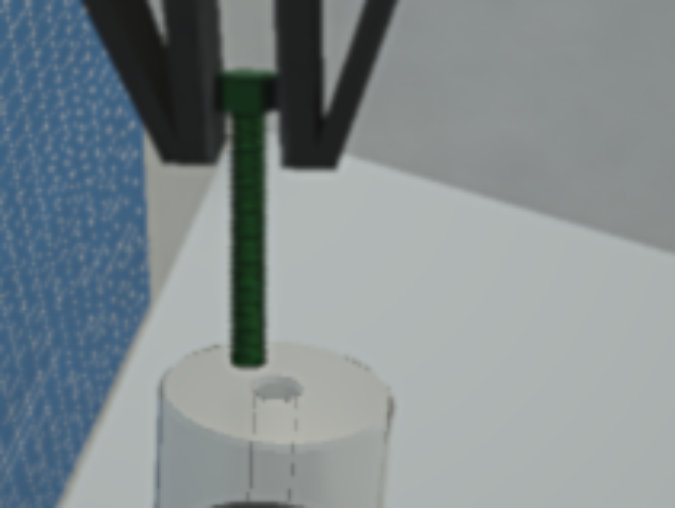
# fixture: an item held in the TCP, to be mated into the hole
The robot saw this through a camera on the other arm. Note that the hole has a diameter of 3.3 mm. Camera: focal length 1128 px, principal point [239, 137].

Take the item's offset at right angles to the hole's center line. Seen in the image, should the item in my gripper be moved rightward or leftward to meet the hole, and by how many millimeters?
Rightward, 2.3 mm

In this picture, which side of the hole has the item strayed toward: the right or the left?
It has strayed toward the left.

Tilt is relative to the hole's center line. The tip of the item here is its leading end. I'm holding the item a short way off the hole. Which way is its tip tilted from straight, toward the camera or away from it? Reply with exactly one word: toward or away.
toward

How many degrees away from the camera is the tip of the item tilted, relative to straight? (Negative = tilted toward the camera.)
-3°

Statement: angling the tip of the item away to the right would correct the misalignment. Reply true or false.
false

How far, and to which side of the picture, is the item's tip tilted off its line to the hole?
3° to the right

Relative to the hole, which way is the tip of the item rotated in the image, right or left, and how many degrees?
Right, 3 degrees
